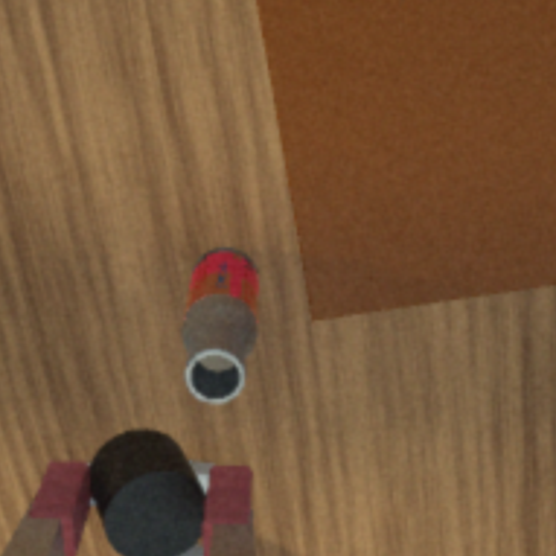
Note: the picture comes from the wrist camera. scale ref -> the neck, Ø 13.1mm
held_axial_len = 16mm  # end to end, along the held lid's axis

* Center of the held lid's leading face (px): (137, 473)
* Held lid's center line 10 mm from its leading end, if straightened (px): (131, 503)
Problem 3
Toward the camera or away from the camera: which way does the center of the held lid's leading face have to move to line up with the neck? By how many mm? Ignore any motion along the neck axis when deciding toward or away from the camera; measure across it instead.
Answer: 2.4 mm toward
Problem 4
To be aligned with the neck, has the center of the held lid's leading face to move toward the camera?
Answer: Yes
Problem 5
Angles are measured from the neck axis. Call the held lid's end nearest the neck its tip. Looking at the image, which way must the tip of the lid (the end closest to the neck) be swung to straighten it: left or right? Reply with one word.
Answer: right
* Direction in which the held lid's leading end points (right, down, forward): [-0.33, -0.46, 0.83]
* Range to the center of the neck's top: 22.0 cm
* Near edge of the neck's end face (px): (219, 350)
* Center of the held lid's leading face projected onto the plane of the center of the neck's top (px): (157, 378)
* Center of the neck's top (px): (215, 377)
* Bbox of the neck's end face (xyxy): [184, 350, 245, 404]
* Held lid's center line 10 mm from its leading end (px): (150, 501)
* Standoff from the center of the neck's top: 39.1 mm
